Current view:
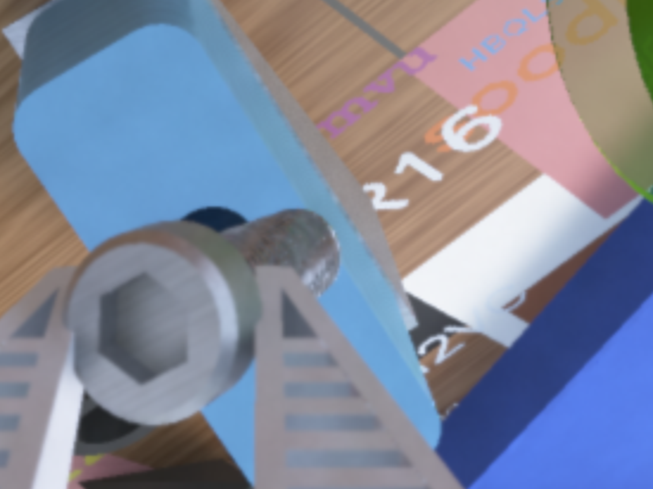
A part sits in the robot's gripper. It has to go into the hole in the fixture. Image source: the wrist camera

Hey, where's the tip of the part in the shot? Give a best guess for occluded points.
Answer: (298, 253)

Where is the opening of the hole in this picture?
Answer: (212, 248)

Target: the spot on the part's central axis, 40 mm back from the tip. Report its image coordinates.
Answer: (157, 321)

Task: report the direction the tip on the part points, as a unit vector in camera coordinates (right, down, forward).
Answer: [0.32, 0.10, 0.94]

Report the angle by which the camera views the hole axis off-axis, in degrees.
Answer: 28 deg

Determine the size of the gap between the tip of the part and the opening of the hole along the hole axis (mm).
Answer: 21.9 mm

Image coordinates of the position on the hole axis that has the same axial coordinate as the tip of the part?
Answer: (226, 344)

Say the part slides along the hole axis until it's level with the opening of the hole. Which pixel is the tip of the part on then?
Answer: (276, 167)

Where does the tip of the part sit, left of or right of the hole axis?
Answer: Right

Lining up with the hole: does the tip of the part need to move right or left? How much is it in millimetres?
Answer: Left, 9.6 mm

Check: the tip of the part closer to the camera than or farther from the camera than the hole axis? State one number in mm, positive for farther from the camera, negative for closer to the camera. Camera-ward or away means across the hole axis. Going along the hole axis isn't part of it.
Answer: -8.8

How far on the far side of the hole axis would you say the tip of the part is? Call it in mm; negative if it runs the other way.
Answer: -8.8

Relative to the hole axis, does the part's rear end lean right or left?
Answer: Left

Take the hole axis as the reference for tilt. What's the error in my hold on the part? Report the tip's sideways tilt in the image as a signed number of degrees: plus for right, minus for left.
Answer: 20°

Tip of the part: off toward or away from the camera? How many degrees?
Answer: Away, 24°

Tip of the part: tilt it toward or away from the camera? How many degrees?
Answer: Toward, 24°
